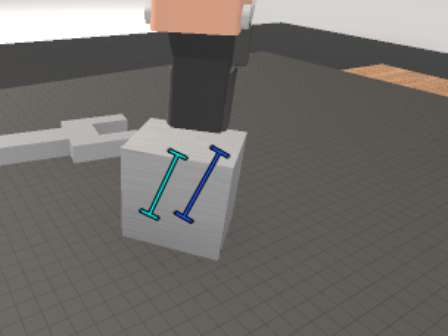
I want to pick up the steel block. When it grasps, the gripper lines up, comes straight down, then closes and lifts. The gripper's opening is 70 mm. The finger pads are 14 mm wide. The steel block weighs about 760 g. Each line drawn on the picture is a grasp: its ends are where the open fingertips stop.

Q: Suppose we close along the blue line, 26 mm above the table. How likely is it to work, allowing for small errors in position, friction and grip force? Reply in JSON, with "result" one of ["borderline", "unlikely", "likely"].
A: {"result": "likely"}
